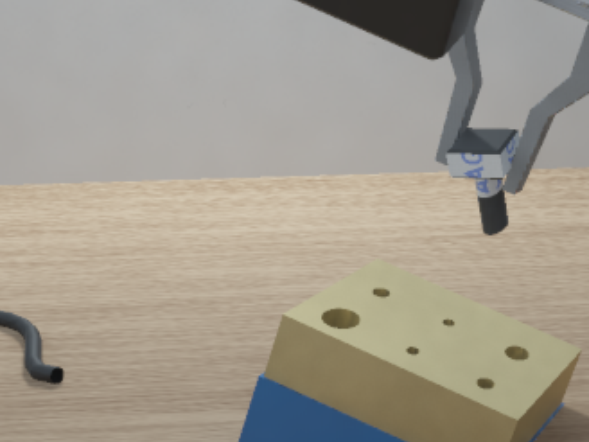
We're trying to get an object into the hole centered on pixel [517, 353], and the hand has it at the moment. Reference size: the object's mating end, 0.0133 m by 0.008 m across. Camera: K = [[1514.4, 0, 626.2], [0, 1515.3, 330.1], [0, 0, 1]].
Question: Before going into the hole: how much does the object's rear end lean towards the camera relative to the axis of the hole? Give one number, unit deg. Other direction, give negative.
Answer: +13
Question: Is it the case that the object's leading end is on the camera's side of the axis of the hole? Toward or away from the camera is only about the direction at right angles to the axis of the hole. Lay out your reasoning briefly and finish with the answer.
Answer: Tip at (495, 225), hole at (517, 353)
Gap along the axis ≈ 43.7 mm
Pushed straight in, it lands at (455, 339)
Its miss has a component of 8.1 px towards the camera
Scale that way ≈ 1.06 px/mm
Offset = 8.1 / 1.06 = 7.6 mm
Answer: yes
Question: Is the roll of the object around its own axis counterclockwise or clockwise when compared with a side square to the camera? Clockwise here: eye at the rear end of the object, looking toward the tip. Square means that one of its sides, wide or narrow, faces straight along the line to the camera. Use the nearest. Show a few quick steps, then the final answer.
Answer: Across its tip, its midline runs from (484, 225) to (506, 226)
Square to the camera, that would run from (484, 227) to (507, 224)
So it's rolled about 23° clockwise
Answer: clockwise
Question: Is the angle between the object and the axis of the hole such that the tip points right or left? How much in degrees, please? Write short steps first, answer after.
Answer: Tip at (495, 225)
30 mm back along its center line: (483, 144)
If it were straight, that would be at (524, 144)
The difference has a component of 38.7 px left
At about 3.06 px/mm, that's 38.7 / 3.06 = 12.6 mm
Its rear end leans asin(12.6 / 30) = 25° that way, so its tip points right
Answer: 25° right
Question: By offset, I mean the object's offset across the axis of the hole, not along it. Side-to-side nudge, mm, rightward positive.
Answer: 21.8 mm
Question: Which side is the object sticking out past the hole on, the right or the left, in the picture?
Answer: left
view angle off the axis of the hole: 68°
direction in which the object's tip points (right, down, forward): [0.09, 0.85, 0.52]
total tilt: 28°
